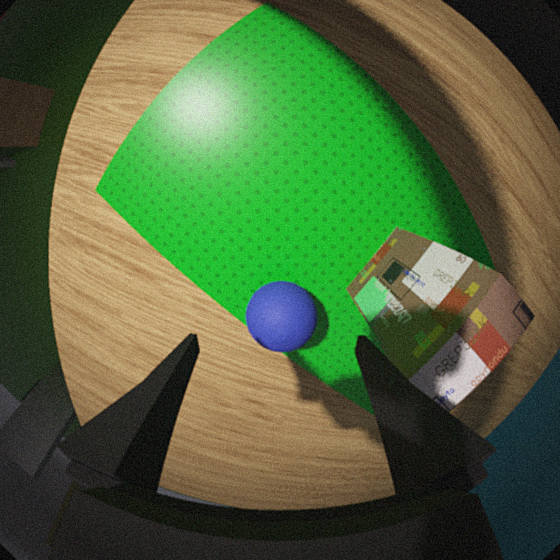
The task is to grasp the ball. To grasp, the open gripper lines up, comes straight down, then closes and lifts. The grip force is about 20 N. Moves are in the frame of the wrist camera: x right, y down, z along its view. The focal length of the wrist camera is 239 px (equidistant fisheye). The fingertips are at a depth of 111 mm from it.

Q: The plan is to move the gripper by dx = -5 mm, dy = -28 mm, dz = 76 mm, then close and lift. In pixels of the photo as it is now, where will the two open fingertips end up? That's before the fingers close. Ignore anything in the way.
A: (223, 283) and (321, 284)

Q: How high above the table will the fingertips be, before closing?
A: 23 mm

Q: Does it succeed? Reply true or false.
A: false
